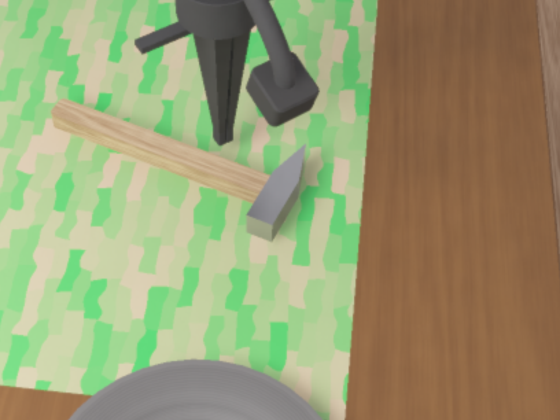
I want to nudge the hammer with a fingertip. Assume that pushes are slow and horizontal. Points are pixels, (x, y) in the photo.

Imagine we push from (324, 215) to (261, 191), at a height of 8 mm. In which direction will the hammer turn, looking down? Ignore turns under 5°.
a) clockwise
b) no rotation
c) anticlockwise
b
